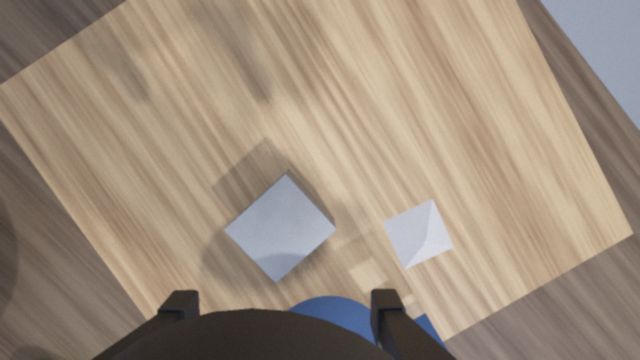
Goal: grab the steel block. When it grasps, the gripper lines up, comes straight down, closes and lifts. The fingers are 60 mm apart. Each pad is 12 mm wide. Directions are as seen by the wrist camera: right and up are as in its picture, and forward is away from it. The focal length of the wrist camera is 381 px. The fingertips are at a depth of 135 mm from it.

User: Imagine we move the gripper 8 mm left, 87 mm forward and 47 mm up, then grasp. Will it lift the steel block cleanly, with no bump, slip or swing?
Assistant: No
